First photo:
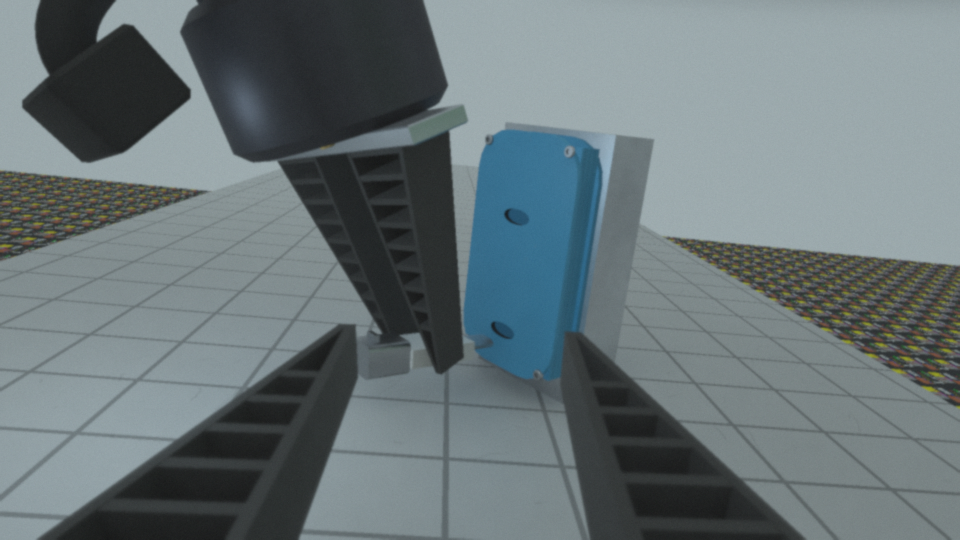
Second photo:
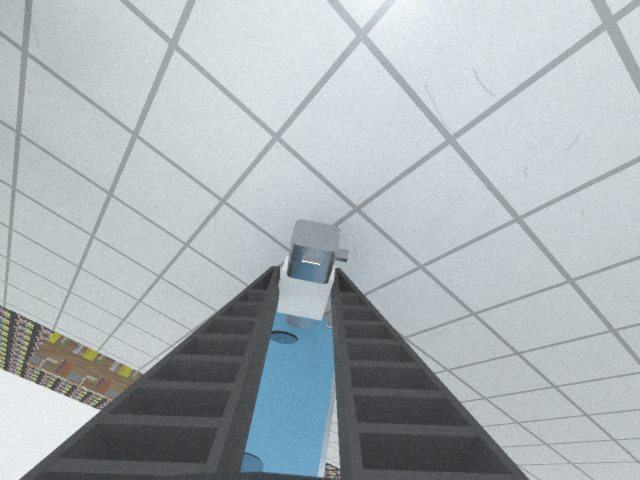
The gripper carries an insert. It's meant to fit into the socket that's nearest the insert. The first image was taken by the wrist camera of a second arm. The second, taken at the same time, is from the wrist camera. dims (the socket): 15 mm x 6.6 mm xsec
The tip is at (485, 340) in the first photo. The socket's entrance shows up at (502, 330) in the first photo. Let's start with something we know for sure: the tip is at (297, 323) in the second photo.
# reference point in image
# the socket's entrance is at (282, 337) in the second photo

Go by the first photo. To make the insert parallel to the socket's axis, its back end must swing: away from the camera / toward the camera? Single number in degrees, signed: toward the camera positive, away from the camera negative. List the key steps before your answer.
If it were straight, the insert would be seen about 49° from end-on
It's seen about 55° from end-on
Its back end leans 55 - 49 = 6° away from the camera, so its tip points toward the camera
Final answer: 6

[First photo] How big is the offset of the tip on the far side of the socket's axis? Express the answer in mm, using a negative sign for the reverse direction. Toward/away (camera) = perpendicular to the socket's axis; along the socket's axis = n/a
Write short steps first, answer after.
The first photo: tip at (485, 340), socket at (502, 330)
The second photo: tip at (297, 323), socket at (282, 337)
Let g be the gap along the axis, d the offset away from the first photo's camera, and s the offset downward in the first photo
s ≈ 2.9 mm
In the first photo it looks 8.4 mm out along the axis: 0.73 g + 0.68 d = 8.4
In the second photo it looks 7.6 mm across the axis (right is positive): 0.99 d - 0.14 s = 7.6
Solving: g = 4.0 mm, d = 8.1 mm
Final answer: 8.1

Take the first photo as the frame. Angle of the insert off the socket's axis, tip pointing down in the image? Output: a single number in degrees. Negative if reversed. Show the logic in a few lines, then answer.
Tip at (485, 340)
50 mm back along its center line: (384, 354)
If it were straight, that would be at (392, 361)
The difference has a component of 8.1 px up in the image
At about 2.53 px/mm, that's 8.1 / 2.53 = 3.2 mm
Its back end leans asin(3.2 / 50) = 4° that way, so its tip points down in the image
Final answer: 4

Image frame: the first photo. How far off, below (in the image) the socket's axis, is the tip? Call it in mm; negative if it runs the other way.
2.9

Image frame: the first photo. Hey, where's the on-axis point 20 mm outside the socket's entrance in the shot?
(468, 337)

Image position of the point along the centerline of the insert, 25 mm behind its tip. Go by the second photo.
(303, 294)

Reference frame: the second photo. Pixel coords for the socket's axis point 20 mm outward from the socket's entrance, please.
(281, 313)

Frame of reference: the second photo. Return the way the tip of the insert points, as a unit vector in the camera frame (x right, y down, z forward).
[-0.15, 0.71, 0.68]

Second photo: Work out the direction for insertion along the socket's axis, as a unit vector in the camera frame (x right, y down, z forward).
[-0.04, 0.74, 0.67]

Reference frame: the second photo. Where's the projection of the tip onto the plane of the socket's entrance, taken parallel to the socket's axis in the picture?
(297, 328)

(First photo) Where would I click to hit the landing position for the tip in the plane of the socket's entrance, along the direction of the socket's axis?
(491, 339)
